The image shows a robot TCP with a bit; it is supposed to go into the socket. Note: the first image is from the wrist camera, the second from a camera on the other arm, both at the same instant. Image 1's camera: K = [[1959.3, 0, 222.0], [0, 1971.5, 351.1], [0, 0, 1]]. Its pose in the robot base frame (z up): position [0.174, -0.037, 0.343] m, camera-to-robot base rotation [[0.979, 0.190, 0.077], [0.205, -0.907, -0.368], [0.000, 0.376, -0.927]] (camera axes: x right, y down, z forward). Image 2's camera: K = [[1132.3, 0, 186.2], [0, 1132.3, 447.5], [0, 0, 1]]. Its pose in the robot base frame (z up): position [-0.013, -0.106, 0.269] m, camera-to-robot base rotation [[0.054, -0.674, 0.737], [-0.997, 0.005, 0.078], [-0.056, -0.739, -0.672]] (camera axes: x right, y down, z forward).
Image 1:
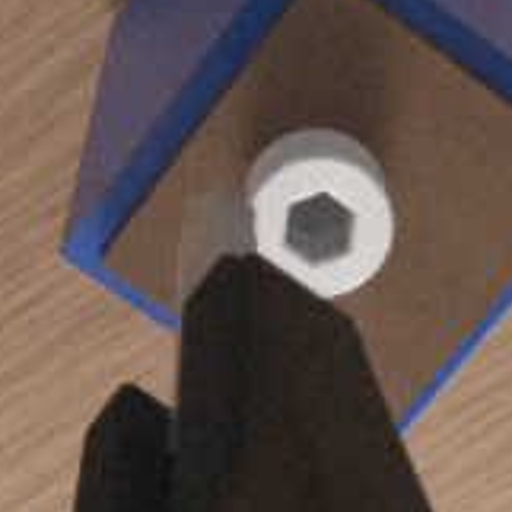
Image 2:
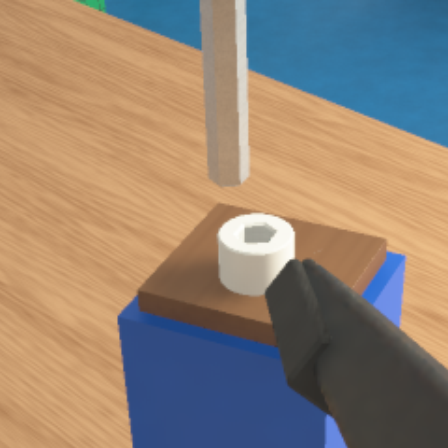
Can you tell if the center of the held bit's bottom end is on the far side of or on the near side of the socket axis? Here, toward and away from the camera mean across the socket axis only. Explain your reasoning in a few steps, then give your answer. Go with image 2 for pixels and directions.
Image 2: tip at (228, 178), socket at (255, 232)
Image 1: tip at (217, 222), socket at (319, 228)
Let g be the gap along the axis, d the offset away from image 2's camera, and s the offset to the right in image 2
s ≈ -5.2 mm
In image 2 it looks 10.5 mm out along the axis: 0.85 g + 0.52 d + 0.01 s = 10.5
In image 1 it looks -9.9 mm across the axis (right is positive): 0.95 d - 0.32 s = -9.9
Solving: g = 19.9 mm, d = -12.2 mm
Final answer: Near side
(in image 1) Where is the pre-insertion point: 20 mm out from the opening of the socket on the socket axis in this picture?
(328, 291)
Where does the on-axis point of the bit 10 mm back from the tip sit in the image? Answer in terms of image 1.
(217, 256)
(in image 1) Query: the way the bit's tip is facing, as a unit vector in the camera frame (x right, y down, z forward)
[0.00, -0.38, 0.93]
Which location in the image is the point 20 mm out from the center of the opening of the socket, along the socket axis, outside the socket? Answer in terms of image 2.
(254, 147)
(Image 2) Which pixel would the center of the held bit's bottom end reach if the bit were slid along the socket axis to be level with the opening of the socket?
(231, 264)
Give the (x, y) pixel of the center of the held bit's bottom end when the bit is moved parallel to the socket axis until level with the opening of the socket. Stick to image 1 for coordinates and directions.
(218, 164)
